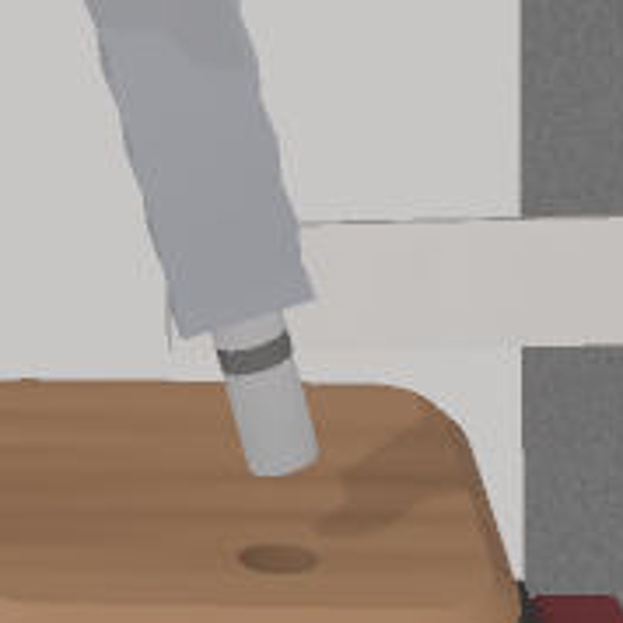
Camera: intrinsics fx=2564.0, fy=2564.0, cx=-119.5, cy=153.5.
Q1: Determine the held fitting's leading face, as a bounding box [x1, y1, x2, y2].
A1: [249, 445, 318, 477]

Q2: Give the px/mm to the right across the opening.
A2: 19.1

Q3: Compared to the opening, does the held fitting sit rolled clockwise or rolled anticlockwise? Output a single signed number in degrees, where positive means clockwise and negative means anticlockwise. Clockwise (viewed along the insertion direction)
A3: -7

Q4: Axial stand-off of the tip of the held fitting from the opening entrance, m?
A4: 0.006 m

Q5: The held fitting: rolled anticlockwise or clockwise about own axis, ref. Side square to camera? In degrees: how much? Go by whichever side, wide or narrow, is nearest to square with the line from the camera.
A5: 5° anticlockwise

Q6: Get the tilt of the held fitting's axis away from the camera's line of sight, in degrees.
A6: 50

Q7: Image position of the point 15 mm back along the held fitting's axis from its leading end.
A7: (223, 231)

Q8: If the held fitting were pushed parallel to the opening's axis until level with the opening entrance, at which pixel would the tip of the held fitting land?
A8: (275, 560)

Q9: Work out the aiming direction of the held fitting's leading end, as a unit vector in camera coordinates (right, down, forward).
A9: [0.28, 0.81, 0.51]

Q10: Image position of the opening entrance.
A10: (278, 558)

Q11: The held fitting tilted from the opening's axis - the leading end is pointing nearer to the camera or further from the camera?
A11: further

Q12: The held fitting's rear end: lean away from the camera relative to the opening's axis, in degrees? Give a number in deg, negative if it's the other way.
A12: -8

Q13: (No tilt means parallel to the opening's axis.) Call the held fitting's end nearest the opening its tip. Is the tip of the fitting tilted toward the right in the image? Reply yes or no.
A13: yes

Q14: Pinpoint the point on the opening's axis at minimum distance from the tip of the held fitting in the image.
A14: (286, 459)

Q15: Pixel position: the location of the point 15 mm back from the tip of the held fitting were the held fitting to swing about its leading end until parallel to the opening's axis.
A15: (305, 206)
